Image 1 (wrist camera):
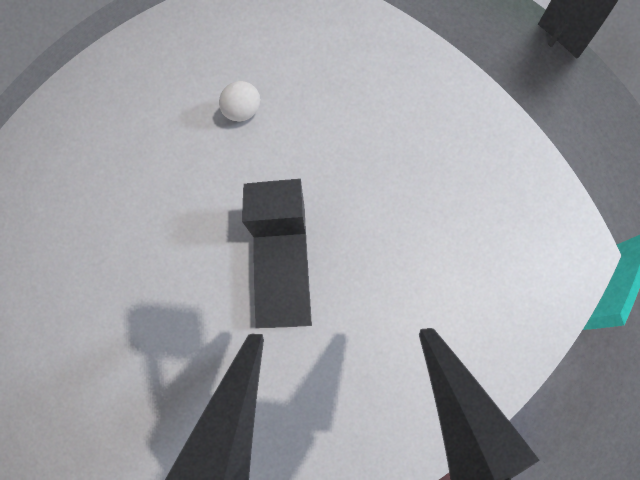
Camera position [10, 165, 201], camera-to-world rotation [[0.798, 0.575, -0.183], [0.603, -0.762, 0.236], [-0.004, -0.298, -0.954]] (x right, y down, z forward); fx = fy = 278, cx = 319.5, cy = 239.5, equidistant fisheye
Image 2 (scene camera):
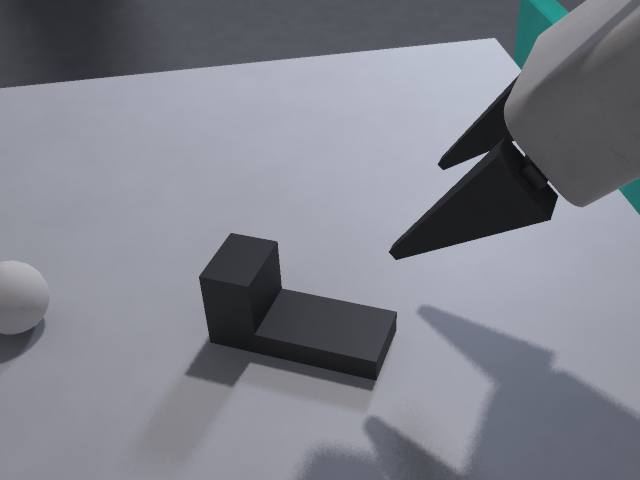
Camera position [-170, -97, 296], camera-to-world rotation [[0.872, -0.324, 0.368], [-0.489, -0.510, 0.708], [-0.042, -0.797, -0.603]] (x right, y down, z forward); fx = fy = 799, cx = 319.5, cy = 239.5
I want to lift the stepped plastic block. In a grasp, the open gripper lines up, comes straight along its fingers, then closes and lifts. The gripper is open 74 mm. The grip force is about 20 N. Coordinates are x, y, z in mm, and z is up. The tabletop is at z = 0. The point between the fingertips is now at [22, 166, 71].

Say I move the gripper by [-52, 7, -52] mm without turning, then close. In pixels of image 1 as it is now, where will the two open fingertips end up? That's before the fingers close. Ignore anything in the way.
[227, 277] and [335, 276]

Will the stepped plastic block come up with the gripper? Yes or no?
No
